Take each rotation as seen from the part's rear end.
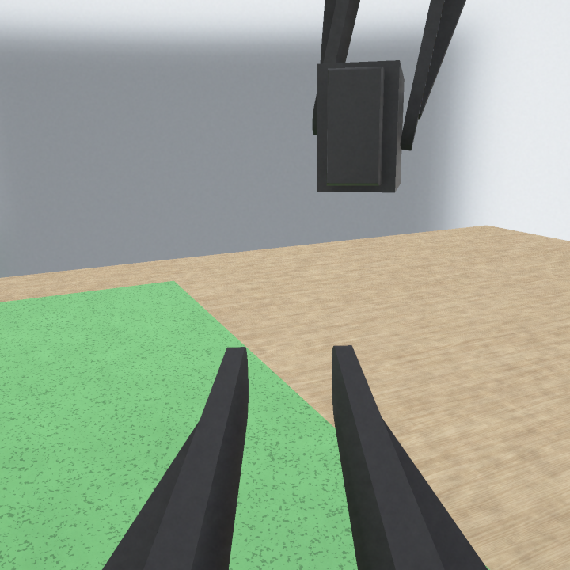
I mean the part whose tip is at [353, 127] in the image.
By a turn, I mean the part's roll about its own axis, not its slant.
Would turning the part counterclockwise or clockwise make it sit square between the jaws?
counterclockwise
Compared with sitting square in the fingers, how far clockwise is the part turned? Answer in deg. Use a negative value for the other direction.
+10
